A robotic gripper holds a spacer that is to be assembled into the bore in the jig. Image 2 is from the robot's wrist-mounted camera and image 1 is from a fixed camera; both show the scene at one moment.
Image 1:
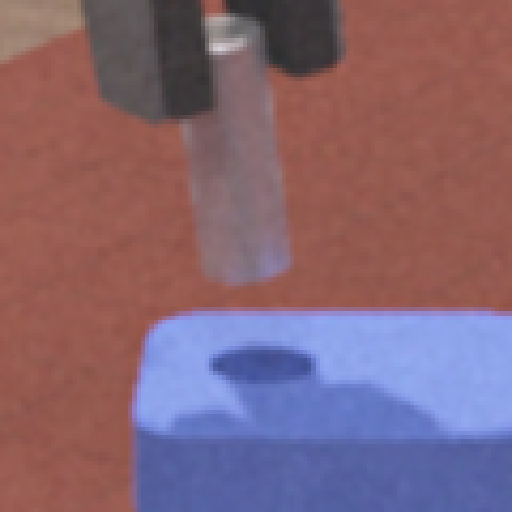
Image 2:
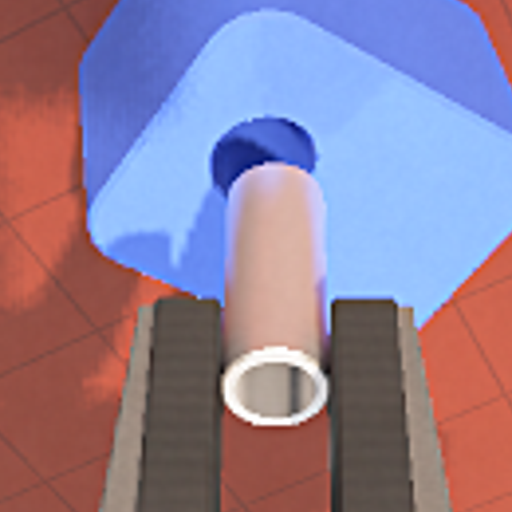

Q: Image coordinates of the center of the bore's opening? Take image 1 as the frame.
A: (263,363)
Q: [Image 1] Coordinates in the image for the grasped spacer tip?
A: (246,264)
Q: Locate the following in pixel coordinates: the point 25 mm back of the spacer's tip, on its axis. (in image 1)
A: (221,69)
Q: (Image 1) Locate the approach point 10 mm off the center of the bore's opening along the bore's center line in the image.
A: (262,284)
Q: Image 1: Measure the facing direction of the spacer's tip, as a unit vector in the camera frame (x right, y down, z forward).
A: [0.11, 0.91, 0.40]
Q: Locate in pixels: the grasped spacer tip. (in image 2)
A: (275,202)
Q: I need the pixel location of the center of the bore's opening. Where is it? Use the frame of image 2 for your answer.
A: (264,163)
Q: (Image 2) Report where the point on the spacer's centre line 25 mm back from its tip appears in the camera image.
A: (275,357)
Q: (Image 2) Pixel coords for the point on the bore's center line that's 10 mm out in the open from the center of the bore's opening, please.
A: (275,215)
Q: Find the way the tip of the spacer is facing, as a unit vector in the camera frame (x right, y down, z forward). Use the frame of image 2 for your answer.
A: [0.00, -0.70, 0.72]
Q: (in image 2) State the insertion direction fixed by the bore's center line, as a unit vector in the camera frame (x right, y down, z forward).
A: [-0.13, -0.69, 0.71]
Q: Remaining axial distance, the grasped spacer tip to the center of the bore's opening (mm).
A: 11.7 mm
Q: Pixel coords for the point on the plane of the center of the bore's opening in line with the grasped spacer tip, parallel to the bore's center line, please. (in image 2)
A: (262,141)
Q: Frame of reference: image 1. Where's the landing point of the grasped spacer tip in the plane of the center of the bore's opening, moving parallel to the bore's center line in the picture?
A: (247,355)
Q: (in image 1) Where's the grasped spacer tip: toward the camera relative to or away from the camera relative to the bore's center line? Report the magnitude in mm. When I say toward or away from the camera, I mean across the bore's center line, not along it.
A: Away, 2.6 mm
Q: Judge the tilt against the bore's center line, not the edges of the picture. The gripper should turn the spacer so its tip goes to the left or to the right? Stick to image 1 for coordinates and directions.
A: So the tip goes to the left.
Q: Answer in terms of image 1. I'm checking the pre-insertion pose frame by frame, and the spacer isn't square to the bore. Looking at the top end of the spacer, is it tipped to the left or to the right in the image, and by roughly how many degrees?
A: To the left, about 6°
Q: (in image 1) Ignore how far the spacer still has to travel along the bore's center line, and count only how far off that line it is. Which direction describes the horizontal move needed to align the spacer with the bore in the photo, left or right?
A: Right
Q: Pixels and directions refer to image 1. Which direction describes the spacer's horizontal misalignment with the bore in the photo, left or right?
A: Left
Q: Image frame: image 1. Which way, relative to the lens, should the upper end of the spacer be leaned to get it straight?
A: Away from the lens
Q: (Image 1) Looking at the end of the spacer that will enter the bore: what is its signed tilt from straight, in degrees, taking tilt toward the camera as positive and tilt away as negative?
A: -4°
